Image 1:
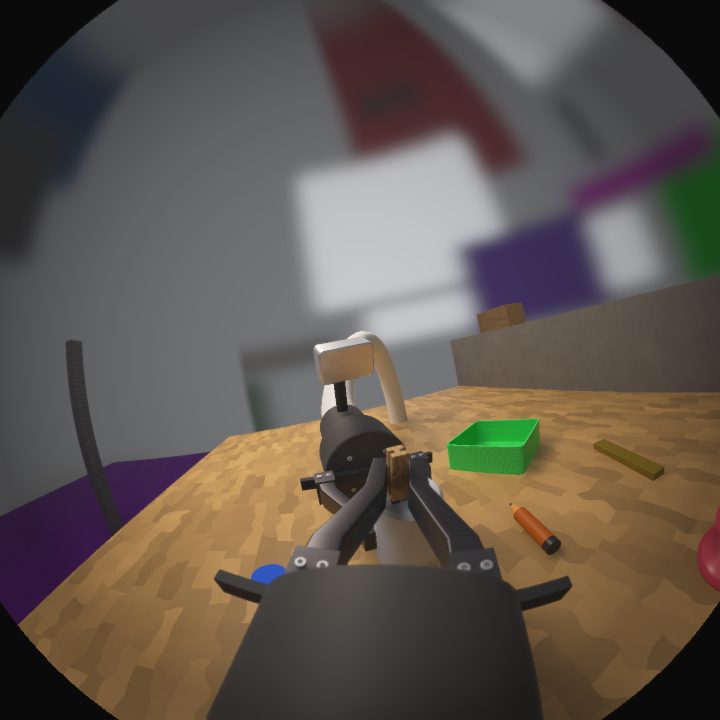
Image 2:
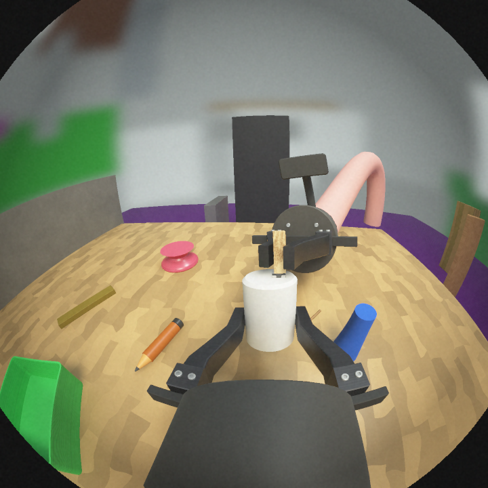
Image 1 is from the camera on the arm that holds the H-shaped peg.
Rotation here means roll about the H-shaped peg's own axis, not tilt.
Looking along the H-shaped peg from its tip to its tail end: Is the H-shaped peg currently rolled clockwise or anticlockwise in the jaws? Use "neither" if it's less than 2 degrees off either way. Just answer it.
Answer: Clockwise

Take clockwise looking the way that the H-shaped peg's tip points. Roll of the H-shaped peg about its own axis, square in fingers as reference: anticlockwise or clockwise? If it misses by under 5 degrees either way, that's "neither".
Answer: Anticlockwise

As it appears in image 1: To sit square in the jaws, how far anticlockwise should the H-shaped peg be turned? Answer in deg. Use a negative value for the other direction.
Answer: -23

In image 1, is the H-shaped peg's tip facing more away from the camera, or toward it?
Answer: Away
